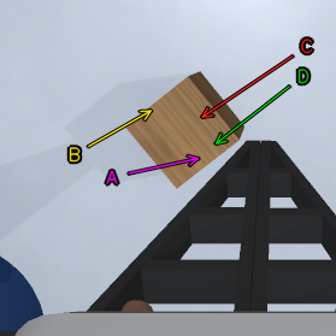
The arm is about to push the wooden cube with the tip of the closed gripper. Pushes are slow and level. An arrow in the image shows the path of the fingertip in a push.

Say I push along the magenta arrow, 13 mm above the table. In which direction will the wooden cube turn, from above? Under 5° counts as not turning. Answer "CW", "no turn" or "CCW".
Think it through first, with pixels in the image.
The push goes from [128, 173] to [198, 158].
In the image, it goes mostly right.
The center of mass is at [189, 126].
The push's line passes below the center of mass.
Pushing right, below the center of mass, turns it counterclockwise.
Answer: CCW
